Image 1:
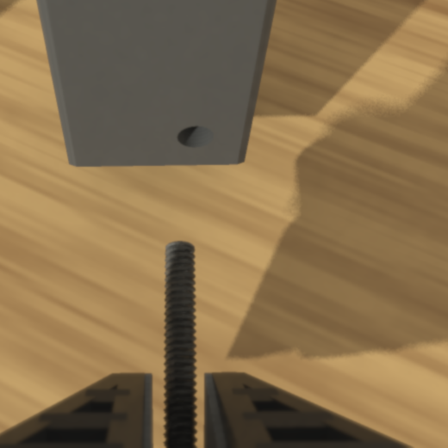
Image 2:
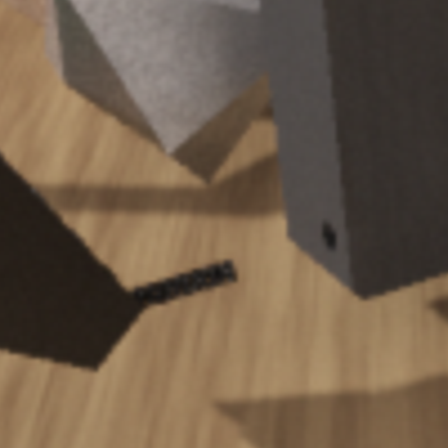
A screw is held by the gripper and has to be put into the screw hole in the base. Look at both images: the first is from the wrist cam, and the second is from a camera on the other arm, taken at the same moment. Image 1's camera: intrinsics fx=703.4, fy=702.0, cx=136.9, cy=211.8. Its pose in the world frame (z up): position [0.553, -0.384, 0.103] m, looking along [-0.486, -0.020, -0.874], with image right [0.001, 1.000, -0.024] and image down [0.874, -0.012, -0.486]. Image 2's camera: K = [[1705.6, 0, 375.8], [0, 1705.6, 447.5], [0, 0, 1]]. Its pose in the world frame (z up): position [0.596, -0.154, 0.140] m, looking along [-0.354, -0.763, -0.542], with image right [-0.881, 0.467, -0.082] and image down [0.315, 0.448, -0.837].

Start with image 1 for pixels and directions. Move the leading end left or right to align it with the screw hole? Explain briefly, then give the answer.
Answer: Leading end at (180, 246), screw hole at (195, 136)
Gap along the axis ≈ 15.9 mm
Pushed straight in, it lands at (176, 145)
Its miss has a component of 19.3 px left
Scale that way ≈ 7.18 px/mm
Offset = 19.3 / 7.18 = 2.7 mm
Answer: Right
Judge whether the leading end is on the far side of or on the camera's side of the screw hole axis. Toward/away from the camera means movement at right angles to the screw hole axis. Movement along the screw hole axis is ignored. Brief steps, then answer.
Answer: Image 1: leading end at (180, 246), screw hole at (195, 136)
Image 2: leading end at (232, 270), screw hole at (329, 236)
Let g be the gap along the axis, d the offset away from image 1's camera, and s the offset to the right in image 1
s ≈ -2.7 mm
In image 1 it looks 14.1 mm out along the axis: 0.82 g + 0.57 d + 0.01 s = 14.1
In image 2 it looks 0.6 mm across the axis (down is positive): 0.91 d + 0.41 s = 0.6
Solving: g = 15.9 mm, d = 1.9 mm
Answer: Far side
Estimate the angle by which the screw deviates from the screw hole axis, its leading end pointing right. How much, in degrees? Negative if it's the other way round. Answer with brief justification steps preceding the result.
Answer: Leading end at (180, 246)
20 mm back along its center line: (180, 401)
If it were straight, that would be at (185, 401)
The difference has a component of 4.9 px left
At about 8.62 px/mm, that's 4.9 / 8.62 = 0.6 mm
Its rear end leans asin(0.6 / 20) = 2° that way, so its leading end points right
Answer: +2
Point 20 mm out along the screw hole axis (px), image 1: (202, 268)
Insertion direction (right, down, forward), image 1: [0.00, -0.87, 0.49]
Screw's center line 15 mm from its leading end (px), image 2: (143, 297)
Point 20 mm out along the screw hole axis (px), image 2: (214, 272)
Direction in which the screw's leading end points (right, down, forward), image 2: [0.89, -0.31, 0.33]
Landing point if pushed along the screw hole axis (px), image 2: (323, 242)
